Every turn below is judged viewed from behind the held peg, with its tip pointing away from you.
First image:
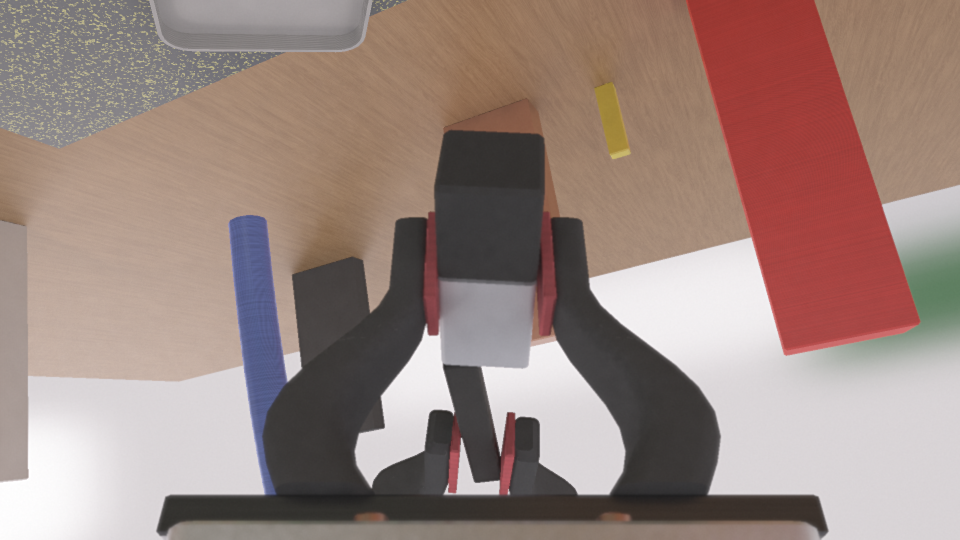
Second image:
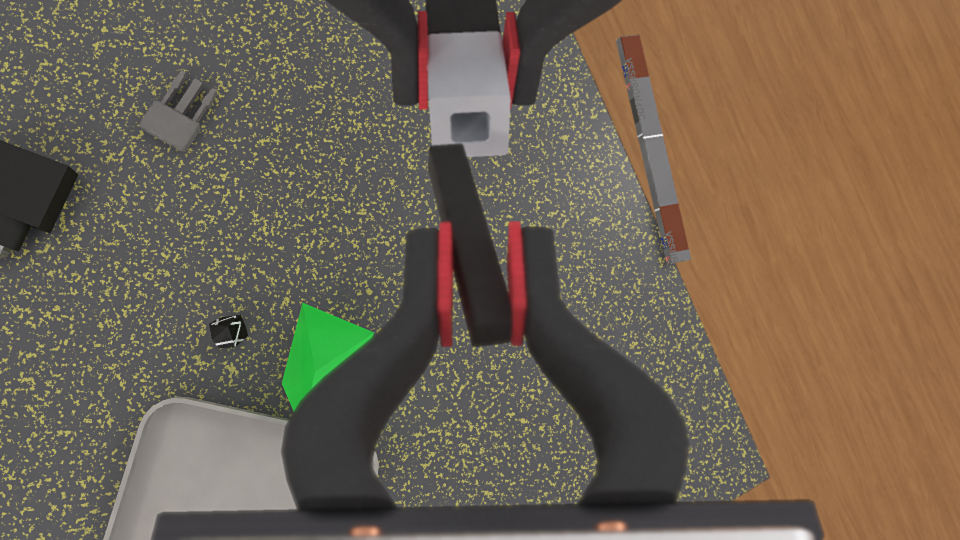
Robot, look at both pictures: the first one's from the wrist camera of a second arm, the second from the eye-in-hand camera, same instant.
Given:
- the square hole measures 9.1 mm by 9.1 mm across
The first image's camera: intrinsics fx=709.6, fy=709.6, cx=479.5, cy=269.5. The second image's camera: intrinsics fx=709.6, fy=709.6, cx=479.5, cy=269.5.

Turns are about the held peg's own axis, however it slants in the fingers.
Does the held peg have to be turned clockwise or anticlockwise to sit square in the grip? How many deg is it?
Anticlockwise, 6°
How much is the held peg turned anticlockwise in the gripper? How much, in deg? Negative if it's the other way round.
-6
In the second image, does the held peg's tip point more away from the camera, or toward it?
Away
